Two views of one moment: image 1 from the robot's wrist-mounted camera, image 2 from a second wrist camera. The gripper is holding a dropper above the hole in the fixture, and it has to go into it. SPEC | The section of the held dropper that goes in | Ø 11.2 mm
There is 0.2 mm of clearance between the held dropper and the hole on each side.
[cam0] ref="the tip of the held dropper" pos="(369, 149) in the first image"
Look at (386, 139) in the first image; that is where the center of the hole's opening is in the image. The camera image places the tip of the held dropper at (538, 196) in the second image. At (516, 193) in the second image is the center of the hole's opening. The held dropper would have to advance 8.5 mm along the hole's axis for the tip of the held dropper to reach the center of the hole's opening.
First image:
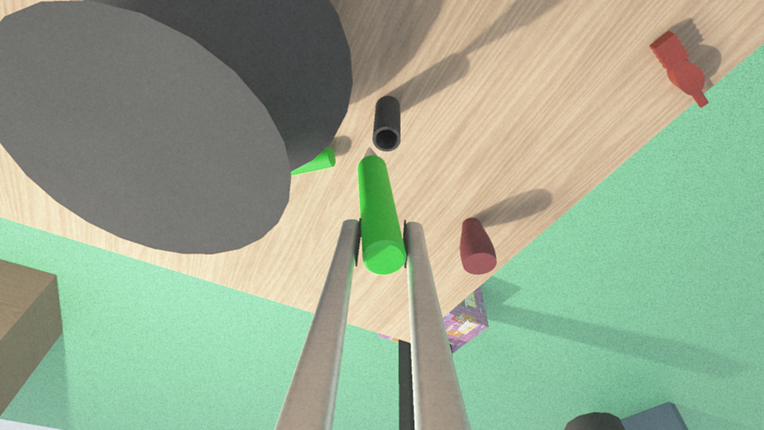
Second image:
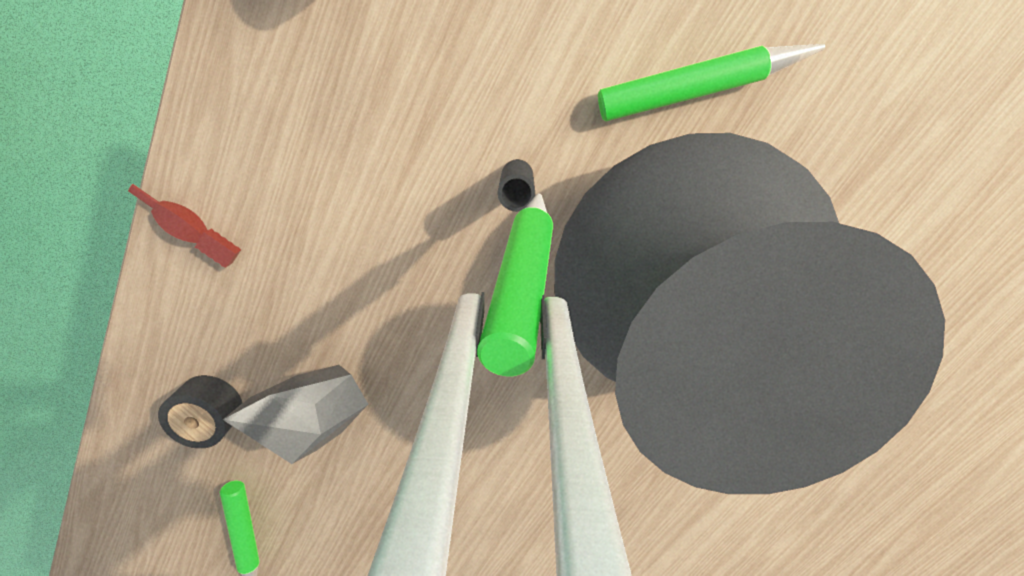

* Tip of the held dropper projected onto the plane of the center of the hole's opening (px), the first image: (370, 140)
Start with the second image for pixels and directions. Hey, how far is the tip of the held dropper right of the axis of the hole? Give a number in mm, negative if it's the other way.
8.5
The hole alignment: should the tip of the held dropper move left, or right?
Left
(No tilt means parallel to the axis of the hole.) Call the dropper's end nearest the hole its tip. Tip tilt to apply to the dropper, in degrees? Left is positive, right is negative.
+6°
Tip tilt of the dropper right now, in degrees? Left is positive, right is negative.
-6°
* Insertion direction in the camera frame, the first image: [0.03, -0.67, 0.74]
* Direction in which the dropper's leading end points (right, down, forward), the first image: [-0.08, -0.52, 0.85]
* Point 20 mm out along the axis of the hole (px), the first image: (385, 161)
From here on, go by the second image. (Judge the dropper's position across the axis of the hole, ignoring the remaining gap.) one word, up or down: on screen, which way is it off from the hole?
up
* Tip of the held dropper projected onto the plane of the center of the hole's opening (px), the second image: (538, 191)
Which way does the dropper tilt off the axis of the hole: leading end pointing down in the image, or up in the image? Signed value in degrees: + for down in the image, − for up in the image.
-11
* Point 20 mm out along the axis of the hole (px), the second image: (515, 205)
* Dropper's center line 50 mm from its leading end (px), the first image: (375, 196)
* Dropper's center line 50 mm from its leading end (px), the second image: (524, 265)
